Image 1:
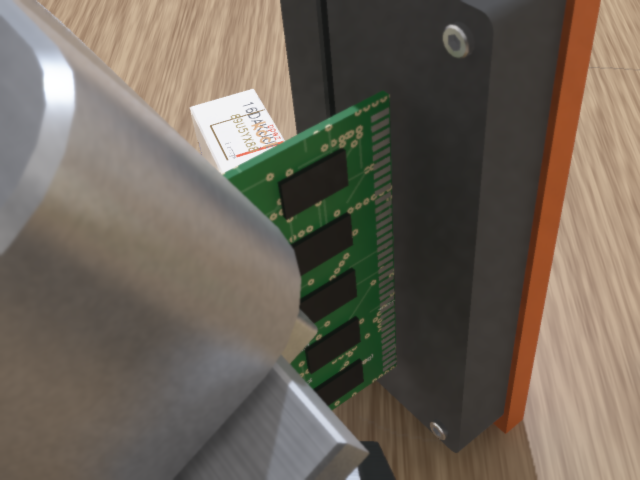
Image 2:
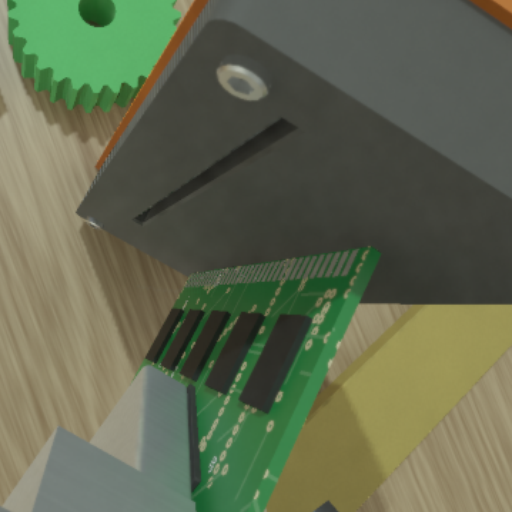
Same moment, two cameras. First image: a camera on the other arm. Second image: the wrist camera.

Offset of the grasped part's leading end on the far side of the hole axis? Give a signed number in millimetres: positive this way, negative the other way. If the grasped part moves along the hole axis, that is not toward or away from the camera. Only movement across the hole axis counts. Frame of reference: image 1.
-4.6
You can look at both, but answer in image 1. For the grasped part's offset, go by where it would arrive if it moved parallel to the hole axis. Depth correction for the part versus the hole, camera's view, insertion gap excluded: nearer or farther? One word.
farther
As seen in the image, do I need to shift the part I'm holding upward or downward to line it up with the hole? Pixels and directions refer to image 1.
upward
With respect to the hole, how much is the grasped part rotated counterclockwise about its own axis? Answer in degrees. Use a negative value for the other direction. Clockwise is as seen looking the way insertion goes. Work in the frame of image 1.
0
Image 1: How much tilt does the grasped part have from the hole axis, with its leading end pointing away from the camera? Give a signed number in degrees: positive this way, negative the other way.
-2
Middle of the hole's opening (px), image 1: x=335, y=161
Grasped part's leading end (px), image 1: x=391, y=250
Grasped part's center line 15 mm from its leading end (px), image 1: x=328, y=289
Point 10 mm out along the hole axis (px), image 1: x=294, y=184
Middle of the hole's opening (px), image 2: x=185, y=192
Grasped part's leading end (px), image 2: x=254, y=265
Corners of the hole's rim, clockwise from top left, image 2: x=135, y=220, x=276, y=124, x=293, y=134, x=142, y=224
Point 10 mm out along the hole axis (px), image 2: x=156, y=248
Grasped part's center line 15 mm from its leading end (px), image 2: x=215, y=342
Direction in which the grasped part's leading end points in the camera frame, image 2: [0.49, -0.83, 0.26]
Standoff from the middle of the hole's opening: 2.2 mm
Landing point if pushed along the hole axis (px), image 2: x=259, y=254
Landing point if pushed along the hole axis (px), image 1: x=400, y=245
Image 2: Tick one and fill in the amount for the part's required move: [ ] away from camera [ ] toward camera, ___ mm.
Toward camera, 14.1 mm
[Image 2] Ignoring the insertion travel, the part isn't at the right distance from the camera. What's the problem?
It's too far from the camera.
